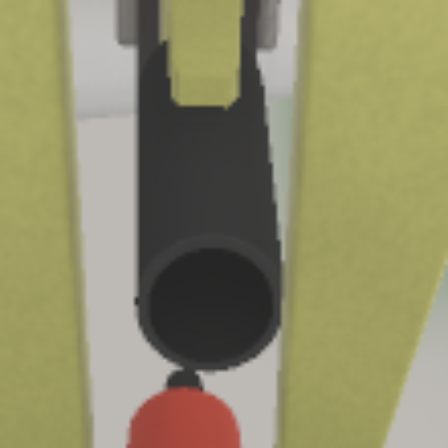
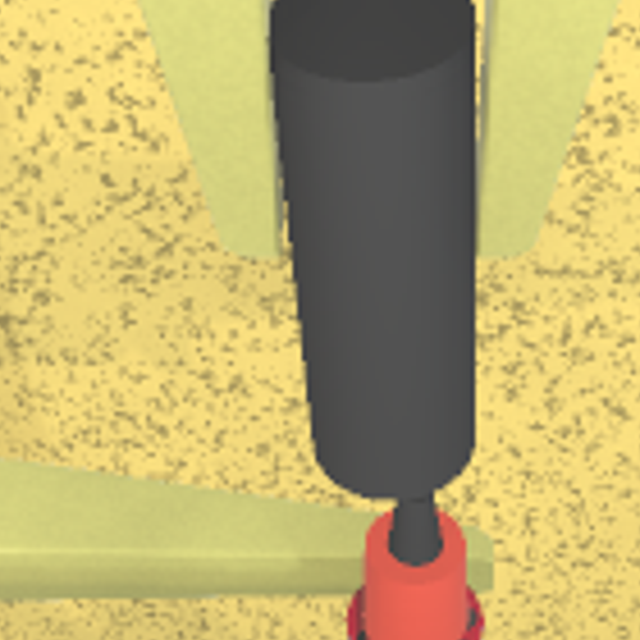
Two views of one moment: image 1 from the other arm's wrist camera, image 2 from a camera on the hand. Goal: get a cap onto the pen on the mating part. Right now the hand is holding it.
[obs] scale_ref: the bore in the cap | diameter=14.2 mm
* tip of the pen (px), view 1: (184, 383)
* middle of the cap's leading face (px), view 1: (210, 307)
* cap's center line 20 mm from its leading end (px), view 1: (206, 215)
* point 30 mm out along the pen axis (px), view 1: (184, 245)
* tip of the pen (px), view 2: (415, 489)
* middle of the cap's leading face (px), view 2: (394, 440)
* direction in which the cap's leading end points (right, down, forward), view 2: [0.04, 0.65, 0.76]
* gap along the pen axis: 11.9 mm
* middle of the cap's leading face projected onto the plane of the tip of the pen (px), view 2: (395, 511)
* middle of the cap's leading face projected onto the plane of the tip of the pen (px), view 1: (212, 365)
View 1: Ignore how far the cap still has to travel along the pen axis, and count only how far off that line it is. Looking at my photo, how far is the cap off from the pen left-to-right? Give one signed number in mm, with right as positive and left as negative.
+3.0 mm
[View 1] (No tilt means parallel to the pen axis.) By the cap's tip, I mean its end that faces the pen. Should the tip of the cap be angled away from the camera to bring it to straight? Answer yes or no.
no
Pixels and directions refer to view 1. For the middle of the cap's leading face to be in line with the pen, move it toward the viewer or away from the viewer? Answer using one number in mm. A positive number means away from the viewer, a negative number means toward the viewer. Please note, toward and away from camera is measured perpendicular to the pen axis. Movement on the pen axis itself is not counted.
2.1
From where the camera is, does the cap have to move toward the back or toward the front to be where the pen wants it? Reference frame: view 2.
back
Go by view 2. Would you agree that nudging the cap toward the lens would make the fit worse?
Yes
